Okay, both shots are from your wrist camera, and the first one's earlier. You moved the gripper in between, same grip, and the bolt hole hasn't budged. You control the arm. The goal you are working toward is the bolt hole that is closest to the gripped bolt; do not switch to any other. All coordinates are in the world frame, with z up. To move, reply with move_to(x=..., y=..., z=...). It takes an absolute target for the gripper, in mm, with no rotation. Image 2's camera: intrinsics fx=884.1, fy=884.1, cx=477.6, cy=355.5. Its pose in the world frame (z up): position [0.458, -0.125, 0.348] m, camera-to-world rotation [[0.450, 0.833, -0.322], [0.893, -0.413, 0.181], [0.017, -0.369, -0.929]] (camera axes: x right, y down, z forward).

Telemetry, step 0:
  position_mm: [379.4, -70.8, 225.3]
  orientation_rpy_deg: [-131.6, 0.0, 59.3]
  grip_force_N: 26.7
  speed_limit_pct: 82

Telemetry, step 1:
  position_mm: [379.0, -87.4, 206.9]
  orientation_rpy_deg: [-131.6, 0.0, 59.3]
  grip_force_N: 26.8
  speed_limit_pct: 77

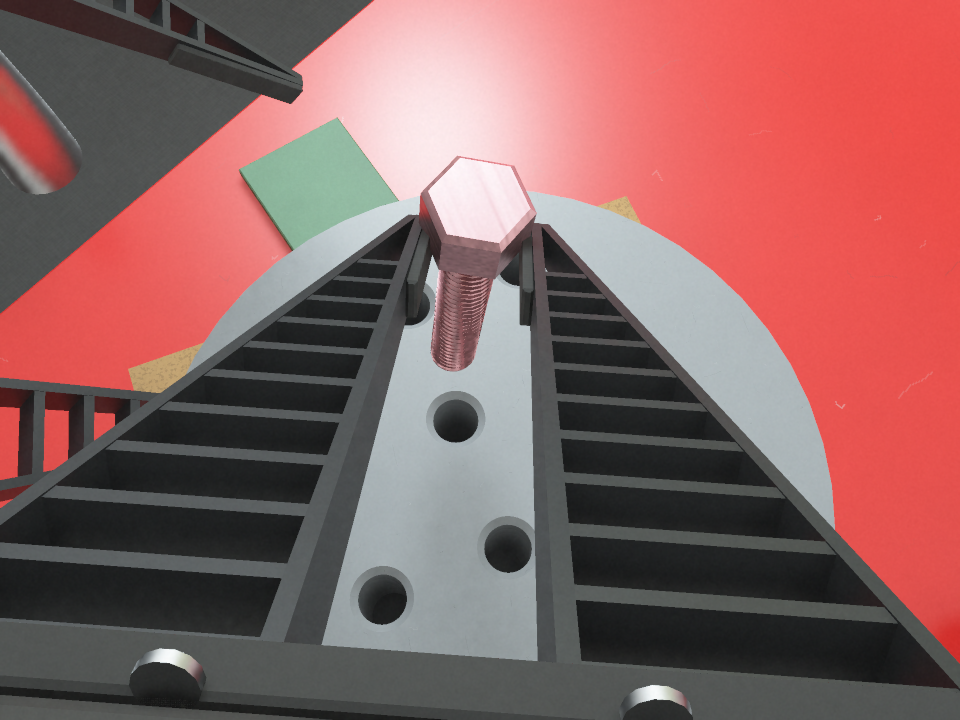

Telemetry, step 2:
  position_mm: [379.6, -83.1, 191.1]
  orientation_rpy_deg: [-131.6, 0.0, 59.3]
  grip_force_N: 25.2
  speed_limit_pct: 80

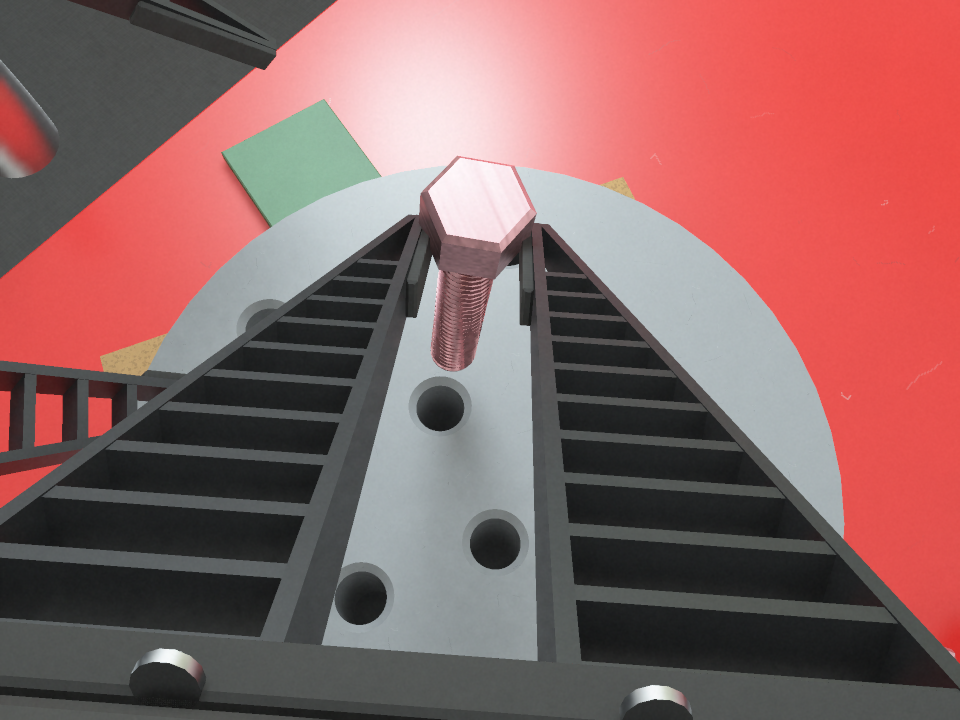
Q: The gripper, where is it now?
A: [379.6, -83.1, 191.1]

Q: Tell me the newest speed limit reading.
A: 80%

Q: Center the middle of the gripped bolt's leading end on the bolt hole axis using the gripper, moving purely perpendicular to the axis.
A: move_to(x=387.2, y=-90.8, z=191.1)
